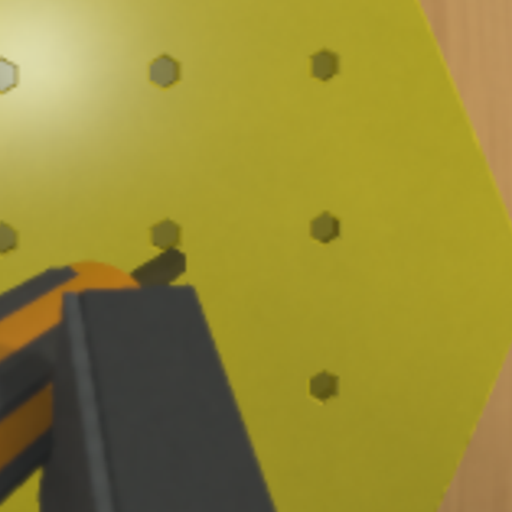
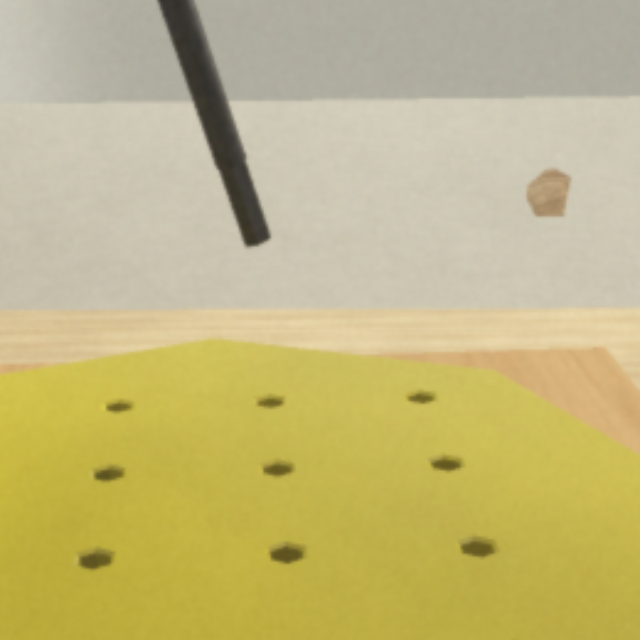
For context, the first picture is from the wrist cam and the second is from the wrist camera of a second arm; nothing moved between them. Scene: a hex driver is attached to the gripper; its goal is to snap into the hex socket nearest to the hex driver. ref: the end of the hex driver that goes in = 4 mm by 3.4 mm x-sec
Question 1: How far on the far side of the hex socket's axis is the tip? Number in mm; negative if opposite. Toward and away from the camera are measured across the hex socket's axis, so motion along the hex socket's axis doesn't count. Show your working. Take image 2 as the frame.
Tip at (258, 241), hex socket at (277, 467)
Gap along the axis ≈ 30.8 mm
Pushed straight in, it lands at (261, 465)
Its miss has a component of 2.7 px further from the camera
Scale that way ≈ 3.11 px/mm
Offset = 2.7 / 3.11 = 0.9 mm
=> 0.9
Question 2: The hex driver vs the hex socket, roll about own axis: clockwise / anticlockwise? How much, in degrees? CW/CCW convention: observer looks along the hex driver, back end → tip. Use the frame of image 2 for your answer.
Hard to tell from this view: somewhere between 21° clockwise and 8° anticlockwise. A closer look or another angle would help.
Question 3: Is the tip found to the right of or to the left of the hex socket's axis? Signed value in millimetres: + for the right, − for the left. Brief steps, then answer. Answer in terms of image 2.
Tip at (258, 241), hex socket at (277, 467)
Gap along the axis ≈ 30.8 mm
Pushed straight in, it lands at (261, 465)
Its miss has a component of 15.3 px to the left
Scale that way ≈ 7.2 px/mm
Offset = 15.3 / 7.2 = 2.1 mm
=> -2.1
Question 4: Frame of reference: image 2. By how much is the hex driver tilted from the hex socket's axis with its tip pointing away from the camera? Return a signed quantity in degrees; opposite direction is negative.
2
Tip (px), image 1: (172, 262)
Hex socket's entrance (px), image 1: (165, 236)
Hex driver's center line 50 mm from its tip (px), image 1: (48, 354)
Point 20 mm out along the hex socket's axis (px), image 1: (180, 256)
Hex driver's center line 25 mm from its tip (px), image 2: (187, 35)
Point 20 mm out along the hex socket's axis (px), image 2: (276, 327)
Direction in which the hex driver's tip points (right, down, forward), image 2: [0.33, 0.78, 0.53]
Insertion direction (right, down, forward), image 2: [0.02, 0.84, 0.54]
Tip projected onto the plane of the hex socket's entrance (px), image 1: (151, 230)
